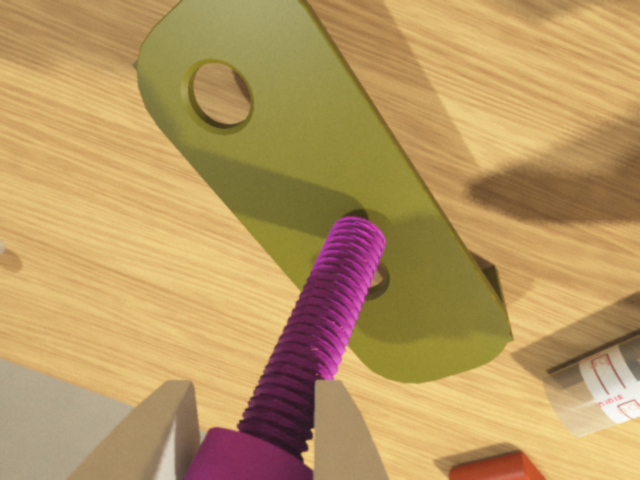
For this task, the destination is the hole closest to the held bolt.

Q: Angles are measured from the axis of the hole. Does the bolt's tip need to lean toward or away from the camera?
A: It needs to lean away from the camera.
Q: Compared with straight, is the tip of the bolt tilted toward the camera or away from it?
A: The tip is tilted 16.3° toward the camera.
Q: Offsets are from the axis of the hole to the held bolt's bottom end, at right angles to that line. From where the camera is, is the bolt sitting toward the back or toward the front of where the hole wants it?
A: front
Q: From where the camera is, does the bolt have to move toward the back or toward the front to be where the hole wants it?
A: back
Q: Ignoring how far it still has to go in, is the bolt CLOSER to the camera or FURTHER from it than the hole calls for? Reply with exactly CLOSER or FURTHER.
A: CLOSER
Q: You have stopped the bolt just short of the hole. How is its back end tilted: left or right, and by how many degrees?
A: Left, 9.6°
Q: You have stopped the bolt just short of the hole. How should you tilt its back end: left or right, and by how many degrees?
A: Right, 9.6°
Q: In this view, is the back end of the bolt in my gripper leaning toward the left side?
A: Yes
